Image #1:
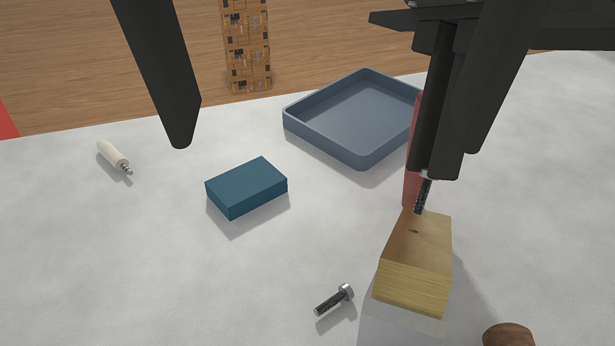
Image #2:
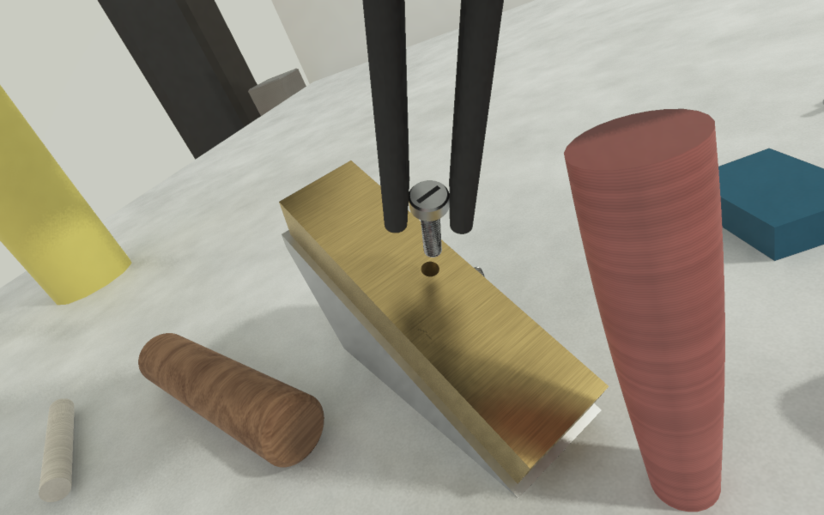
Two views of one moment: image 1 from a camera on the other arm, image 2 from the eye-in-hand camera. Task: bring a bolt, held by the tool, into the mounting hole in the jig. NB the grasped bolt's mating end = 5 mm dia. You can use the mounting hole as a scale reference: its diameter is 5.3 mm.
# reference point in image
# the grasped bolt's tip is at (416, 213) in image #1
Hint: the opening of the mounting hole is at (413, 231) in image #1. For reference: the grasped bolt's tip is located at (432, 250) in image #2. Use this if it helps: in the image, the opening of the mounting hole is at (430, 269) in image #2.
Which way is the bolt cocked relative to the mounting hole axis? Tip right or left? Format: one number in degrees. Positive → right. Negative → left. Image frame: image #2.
3
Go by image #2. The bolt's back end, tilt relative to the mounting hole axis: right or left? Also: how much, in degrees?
3° left
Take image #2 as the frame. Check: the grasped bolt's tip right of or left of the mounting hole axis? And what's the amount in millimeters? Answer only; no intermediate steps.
0.6 mm right
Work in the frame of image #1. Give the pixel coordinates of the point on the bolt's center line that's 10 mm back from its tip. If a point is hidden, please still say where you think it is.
(422, 195)
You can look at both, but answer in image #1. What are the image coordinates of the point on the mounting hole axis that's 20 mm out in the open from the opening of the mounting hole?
(422, 193)
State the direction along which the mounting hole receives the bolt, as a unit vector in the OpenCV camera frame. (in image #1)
[-0.18, 0.96, 0.19]
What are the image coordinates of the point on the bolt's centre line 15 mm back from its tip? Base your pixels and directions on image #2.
(430, 216)
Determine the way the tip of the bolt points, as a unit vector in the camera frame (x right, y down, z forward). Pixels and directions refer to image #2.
[0.08, 0.54, 0.84]
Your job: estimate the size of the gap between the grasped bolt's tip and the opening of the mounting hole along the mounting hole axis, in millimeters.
9.0
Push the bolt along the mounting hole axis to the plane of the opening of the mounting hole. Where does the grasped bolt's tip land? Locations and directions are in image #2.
(432, 269)
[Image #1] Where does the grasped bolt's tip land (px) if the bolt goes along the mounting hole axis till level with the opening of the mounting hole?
(412, 230)
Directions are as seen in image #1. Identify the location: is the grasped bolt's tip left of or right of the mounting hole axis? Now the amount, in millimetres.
0.4 mm left
